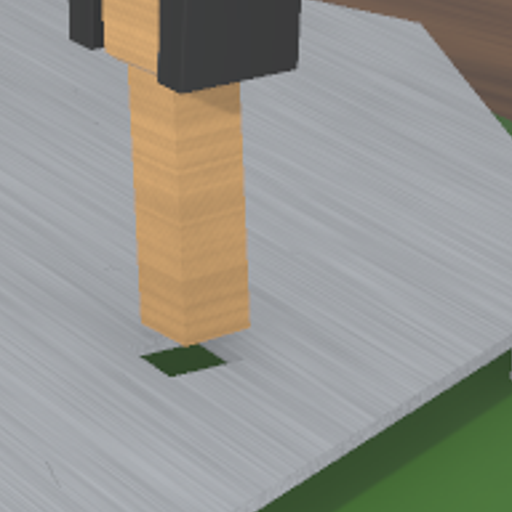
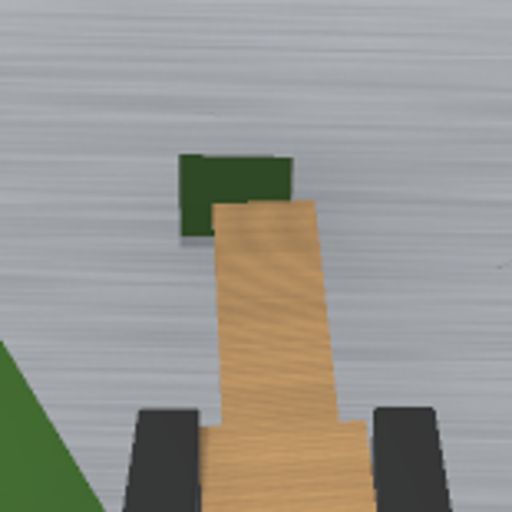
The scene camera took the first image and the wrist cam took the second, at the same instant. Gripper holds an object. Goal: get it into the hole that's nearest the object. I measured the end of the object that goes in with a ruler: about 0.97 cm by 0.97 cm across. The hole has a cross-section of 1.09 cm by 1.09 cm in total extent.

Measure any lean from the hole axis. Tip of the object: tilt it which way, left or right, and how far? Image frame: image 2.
3° to the right
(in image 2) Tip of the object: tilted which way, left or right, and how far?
3° to the left
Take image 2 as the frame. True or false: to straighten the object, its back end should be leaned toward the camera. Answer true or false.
false
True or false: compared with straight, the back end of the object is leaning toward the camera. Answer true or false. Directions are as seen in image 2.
true
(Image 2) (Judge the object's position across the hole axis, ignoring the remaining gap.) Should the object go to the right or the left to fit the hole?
It should go to the left.
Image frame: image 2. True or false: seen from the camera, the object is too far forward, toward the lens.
False
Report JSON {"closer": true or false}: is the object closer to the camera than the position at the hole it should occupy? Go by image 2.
{"closer": false}
